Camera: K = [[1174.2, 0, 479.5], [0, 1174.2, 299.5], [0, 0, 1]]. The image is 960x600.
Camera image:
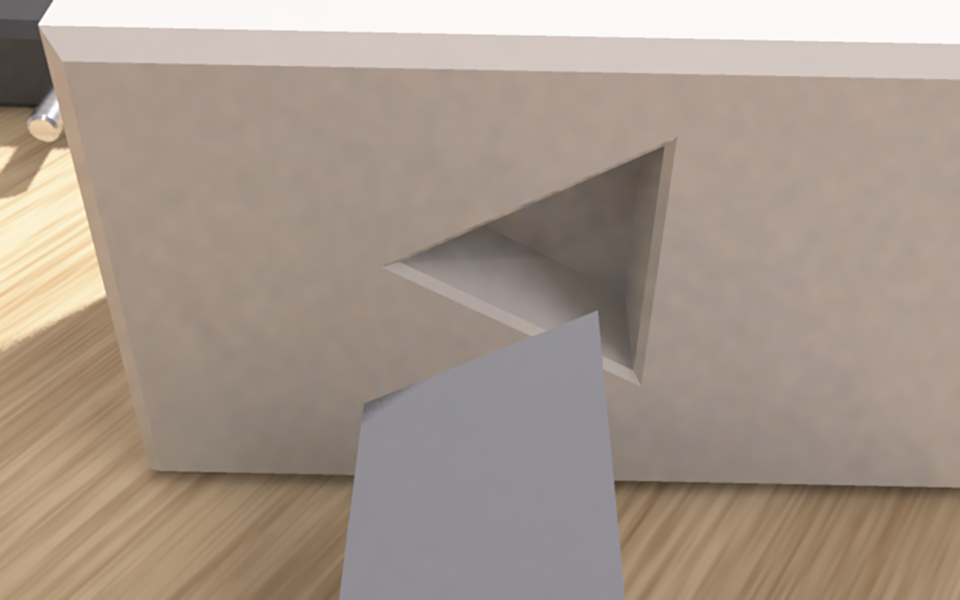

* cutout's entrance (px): (565, 270)
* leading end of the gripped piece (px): (512, 406)
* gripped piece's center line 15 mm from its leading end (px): (514, 562)
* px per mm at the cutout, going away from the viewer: 9.0
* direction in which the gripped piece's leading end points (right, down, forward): [0.01, -0.65, 0.76]
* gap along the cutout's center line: 14.3 mm
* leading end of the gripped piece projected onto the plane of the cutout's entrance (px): (511, 289)
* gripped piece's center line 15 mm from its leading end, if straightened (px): (514, 562)
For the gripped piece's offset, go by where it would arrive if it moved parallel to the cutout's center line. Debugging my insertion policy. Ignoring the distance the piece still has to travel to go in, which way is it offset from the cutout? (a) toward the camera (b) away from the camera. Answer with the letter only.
b
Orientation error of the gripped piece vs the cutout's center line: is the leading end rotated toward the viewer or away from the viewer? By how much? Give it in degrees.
0°
